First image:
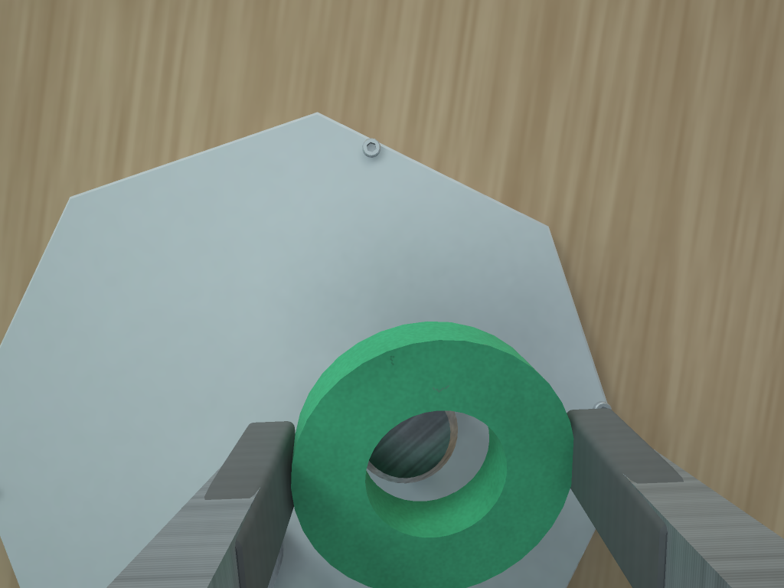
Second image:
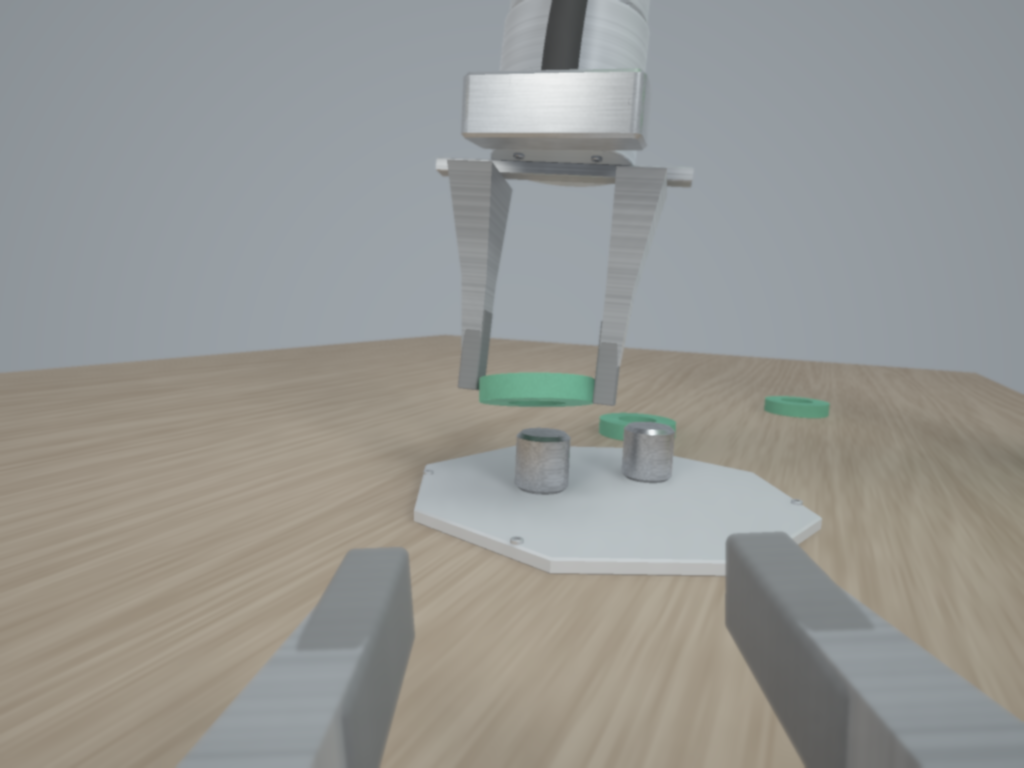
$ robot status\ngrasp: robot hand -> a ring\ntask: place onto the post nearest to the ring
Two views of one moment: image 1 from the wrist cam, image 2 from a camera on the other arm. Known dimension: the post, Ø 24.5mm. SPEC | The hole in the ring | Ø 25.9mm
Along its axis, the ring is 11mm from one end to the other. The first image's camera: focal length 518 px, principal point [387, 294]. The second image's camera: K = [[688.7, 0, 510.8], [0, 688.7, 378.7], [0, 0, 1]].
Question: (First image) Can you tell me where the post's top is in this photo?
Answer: [405, 433]

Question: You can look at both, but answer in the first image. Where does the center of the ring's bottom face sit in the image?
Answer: [426, 444]

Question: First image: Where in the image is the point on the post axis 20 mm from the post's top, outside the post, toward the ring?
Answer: [411, 465]

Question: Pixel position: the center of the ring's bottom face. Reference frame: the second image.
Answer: [536, 403]

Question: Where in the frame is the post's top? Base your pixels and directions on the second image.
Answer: [543, 432]

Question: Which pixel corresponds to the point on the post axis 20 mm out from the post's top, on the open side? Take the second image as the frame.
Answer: [545, 388]

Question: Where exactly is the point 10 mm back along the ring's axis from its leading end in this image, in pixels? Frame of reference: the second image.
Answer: [537, 380]

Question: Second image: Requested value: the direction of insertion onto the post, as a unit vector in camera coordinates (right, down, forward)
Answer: [-0.04, 0.99, 0.13]

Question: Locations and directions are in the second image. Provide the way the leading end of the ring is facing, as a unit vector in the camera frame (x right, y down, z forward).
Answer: [-0.01, 0.99, -0.11]

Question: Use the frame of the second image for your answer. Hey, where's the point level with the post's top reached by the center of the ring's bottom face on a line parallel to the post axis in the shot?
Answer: [535, 432]

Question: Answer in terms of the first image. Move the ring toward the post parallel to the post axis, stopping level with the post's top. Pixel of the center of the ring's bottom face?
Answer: [420, 425]

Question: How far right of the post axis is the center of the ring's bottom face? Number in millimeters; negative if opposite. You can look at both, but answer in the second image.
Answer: -3.7

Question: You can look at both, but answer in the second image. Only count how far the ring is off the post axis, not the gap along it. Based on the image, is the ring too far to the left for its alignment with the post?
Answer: Yes

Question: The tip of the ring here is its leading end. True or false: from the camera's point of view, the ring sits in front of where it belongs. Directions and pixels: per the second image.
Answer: True

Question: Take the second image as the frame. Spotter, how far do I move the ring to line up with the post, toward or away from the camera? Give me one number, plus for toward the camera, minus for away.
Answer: -0.8 mm

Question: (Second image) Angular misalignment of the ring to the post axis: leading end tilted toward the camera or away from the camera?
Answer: Toward

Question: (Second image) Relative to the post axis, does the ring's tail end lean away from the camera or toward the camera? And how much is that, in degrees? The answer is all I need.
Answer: 14 degrees away

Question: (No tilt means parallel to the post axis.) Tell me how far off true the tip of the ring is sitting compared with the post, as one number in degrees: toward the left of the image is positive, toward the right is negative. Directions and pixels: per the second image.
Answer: -2°

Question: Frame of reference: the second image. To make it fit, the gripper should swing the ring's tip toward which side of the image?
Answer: Left
